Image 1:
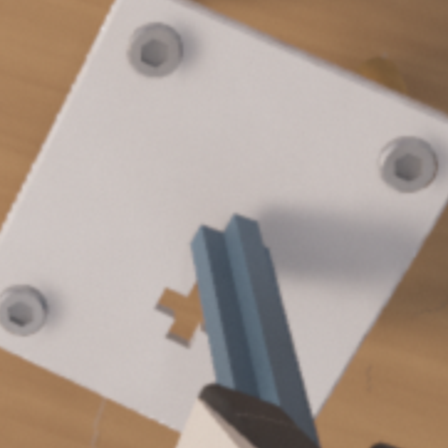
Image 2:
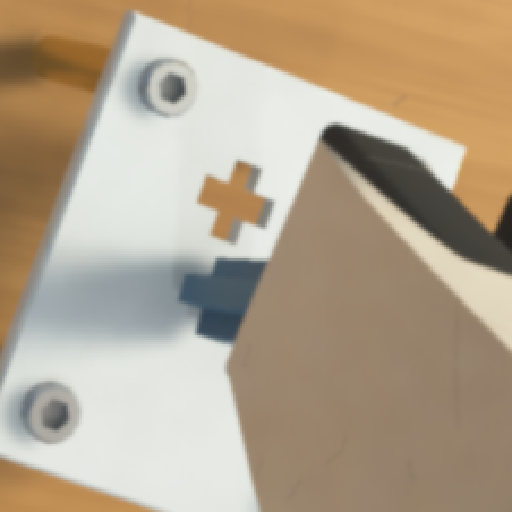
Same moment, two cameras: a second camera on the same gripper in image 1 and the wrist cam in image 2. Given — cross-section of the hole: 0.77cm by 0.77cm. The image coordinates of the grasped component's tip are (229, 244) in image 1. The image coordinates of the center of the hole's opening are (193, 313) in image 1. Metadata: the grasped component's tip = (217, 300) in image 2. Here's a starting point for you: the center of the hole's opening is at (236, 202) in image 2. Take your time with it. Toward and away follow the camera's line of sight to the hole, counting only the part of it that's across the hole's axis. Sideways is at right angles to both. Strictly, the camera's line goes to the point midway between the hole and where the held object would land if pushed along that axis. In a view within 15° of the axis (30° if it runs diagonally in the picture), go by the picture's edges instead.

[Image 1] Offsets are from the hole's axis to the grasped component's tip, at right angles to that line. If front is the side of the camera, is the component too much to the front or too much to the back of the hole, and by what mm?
Too much to the front, 8 mm.
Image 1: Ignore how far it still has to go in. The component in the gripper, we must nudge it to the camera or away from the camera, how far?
Away from the camera, 8 mm.
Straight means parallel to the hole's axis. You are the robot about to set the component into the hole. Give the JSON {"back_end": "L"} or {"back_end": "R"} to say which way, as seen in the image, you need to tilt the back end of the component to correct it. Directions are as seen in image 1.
{"back_end": "L"}
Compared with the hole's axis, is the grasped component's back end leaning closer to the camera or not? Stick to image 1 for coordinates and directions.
no
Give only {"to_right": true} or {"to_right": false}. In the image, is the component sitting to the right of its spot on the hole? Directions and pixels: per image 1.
{"to_right": true}
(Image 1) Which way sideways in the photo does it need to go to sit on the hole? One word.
left
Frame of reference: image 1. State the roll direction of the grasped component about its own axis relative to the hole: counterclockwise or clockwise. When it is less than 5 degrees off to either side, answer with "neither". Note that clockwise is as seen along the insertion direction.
neither
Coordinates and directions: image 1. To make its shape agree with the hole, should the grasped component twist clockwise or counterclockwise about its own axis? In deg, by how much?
1 degree clockwise
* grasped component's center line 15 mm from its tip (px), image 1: (248, 330)
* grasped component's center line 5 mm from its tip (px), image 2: (235, 302)
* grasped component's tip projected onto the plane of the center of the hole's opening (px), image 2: (209, 296)
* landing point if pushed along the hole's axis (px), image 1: (228, 238)
